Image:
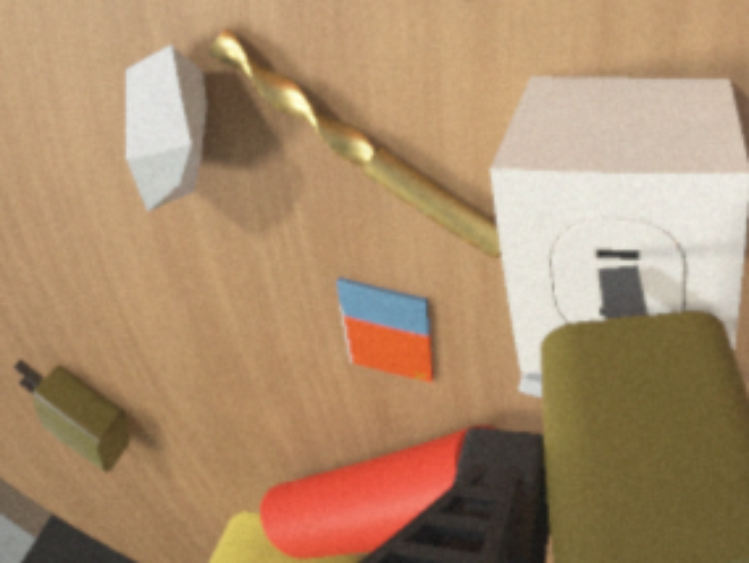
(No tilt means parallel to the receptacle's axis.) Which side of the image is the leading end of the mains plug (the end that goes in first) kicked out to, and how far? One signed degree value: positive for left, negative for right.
10°
